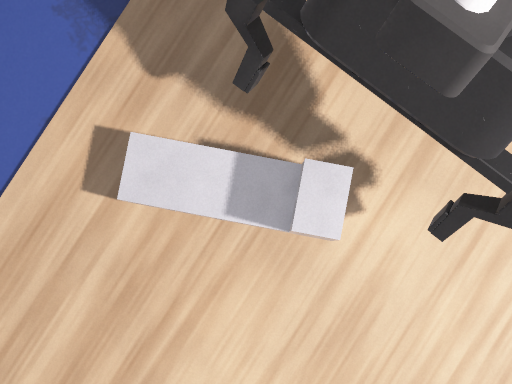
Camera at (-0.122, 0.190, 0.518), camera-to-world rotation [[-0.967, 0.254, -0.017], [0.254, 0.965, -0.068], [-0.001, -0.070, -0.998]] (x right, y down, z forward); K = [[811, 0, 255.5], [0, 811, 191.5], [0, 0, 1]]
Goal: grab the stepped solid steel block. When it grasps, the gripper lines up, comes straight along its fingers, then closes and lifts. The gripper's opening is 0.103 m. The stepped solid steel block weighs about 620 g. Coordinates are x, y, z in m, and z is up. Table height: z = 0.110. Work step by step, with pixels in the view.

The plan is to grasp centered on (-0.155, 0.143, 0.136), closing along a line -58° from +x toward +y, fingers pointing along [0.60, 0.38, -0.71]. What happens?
Open fingertips: (219, 63) and (378, 210)
Their height above the table: 0.026 m
Way in: clear.
The fingers overlap it by 0.011 m from their tips.
They meet a corner or a slope.
That's too steep for friction to hold.
Answer: It slips out as the fingers close.
